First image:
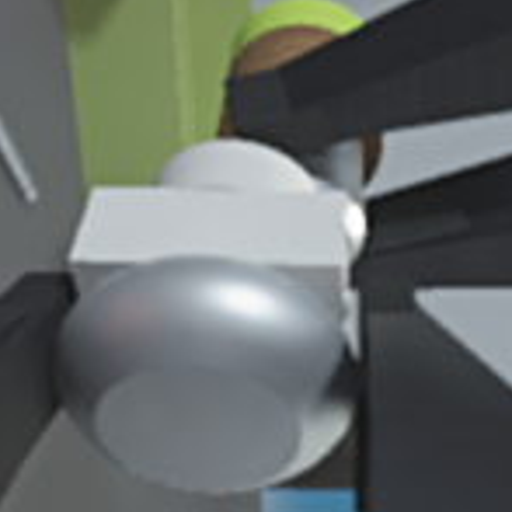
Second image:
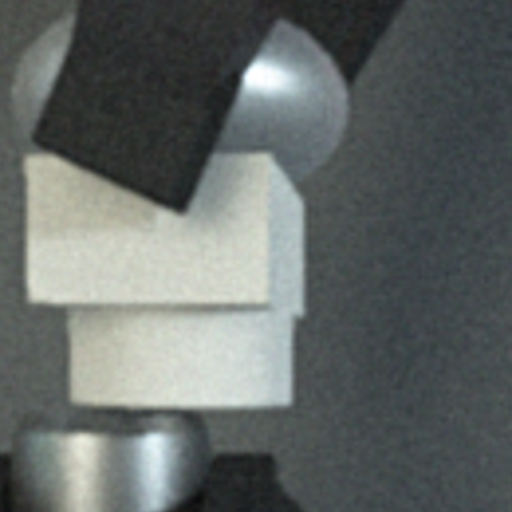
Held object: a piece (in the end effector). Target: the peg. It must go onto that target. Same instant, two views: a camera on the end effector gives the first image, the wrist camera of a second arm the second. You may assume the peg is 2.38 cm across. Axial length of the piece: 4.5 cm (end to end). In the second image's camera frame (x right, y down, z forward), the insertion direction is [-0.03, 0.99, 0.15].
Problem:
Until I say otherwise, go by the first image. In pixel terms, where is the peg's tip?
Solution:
(293, 239)
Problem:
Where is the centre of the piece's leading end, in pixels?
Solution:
(236, 211)
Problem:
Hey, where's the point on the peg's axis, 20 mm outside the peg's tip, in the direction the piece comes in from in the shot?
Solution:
(286, 323)
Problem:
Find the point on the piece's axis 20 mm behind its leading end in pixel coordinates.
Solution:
(222, 296)
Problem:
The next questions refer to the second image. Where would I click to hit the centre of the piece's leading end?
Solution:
(182, 402)
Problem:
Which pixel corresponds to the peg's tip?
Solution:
(113, 410)
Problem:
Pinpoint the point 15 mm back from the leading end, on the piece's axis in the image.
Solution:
(182, 283)
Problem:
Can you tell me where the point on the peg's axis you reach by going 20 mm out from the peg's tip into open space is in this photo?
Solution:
(114, 239)
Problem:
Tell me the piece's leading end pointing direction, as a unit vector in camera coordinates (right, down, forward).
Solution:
[-0.01, 0.99, 0.13]
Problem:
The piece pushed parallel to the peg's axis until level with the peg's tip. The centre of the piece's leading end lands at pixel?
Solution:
(182, 407)
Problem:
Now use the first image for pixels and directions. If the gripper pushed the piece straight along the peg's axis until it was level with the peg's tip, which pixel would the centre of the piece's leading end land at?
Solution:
(237, 208)
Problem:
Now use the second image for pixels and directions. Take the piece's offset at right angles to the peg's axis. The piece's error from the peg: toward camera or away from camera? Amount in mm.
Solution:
Away from camera, 7 mm.
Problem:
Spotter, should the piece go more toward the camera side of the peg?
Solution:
Yes
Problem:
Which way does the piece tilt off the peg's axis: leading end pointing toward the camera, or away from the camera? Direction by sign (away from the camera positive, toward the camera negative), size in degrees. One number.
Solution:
-1
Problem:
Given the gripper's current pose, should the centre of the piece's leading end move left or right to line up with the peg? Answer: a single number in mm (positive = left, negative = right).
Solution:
8
